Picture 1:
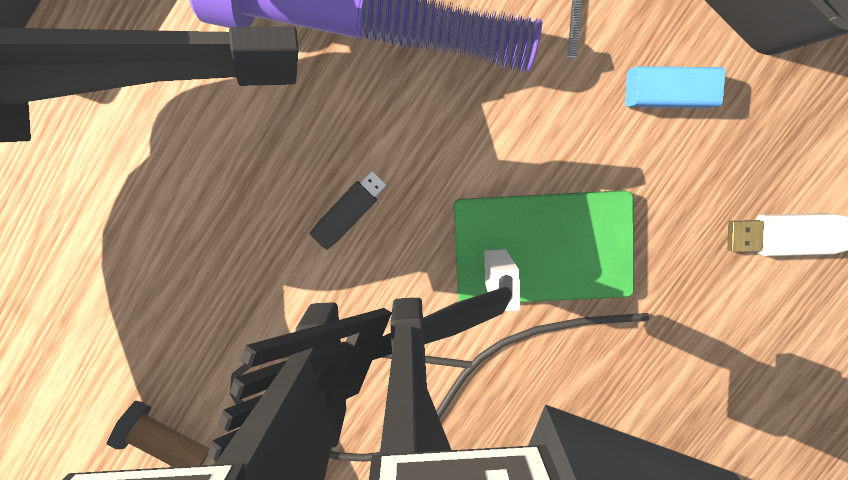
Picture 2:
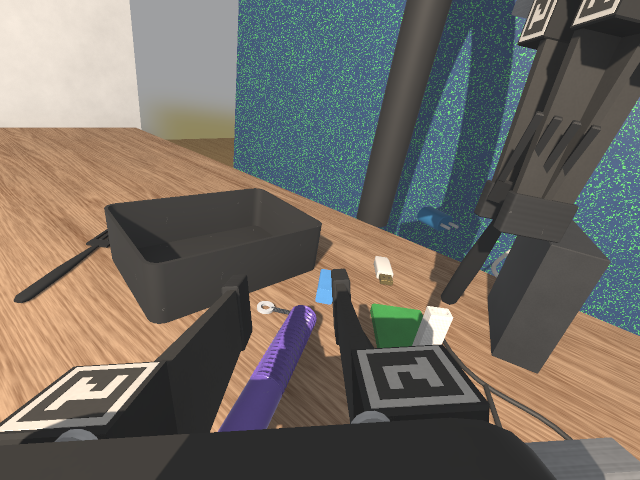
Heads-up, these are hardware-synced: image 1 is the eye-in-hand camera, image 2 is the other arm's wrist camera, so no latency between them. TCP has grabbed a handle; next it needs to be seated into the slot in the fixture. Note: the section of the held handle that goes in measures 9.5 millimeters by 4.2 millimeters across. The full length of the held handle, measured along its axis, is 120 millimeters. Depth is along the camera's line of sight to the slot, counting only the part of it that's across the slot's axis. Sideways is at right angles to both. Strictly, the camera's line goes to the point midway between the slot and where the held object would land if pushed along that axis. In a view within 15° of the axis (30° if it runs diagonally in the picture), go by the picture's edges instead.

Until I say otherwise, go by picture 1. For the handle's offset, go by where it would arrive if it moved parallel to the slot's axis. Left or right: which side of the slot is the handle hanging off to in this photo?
left
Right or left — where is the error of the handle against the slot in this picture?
Left
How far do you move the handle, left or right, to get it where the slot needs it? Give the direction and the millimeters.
1.1 mm right
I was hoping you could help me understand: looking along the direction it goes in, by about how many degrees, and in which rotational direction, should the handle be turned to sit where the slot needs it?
26° counterclockwise
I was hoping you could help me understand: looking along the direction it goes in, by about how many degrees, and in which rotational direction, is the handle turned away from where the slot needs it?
26° clockwise
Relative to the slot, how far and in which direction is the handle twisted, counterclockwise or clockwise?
It's twisted 26° clockwise.
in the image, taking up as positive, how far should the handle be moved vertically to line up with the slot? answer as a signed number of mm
+0.8 mm
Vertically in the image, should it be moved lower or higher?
Higher
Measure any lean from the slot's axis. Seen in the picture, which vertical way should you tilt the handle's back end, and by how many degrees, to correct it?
Down, 6°
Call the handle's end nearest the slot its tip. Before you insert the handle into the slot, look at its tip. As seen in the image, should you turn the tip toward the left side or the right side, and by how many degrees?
The left side, 25 degrees
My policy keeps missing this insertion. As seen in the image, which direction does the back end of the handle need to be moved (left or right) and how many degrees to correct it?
Right, 25 degrees
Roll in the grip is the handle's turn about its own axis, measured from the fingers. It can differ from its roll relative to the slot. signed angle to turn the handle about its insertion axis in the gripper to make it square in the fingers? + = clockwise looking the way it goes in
-28°
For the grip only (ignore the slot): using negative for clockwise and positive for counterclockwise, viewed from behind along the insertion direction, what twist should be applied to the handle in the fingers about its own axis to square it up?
28°
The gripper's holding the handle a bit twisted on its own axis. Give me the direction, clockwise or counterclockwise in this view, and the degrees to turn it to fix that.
Counterclockwise, 28°
